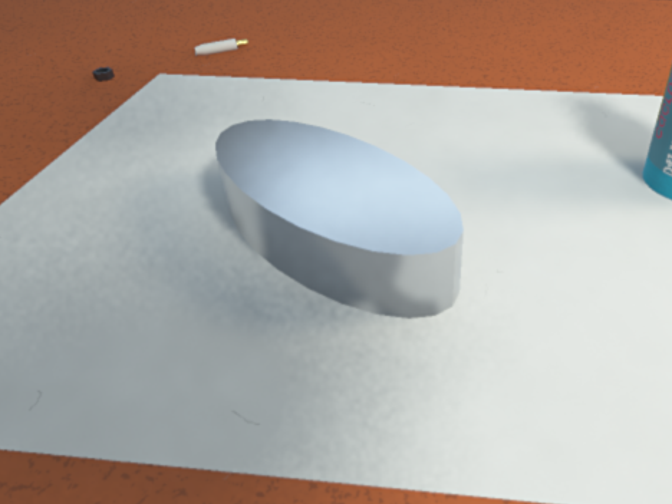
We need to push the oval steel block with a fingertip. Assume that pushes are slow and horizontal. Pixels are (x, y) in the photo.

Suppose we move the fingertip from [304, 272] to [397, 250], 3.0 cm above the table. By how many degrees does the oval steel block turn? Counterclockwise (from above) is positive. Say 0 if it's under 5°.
19

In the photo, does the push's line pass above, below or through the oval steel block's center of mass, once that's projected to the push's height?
Below it

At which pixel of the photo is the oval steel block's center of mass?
[329, 205]

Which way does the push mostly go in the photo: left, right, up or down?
right
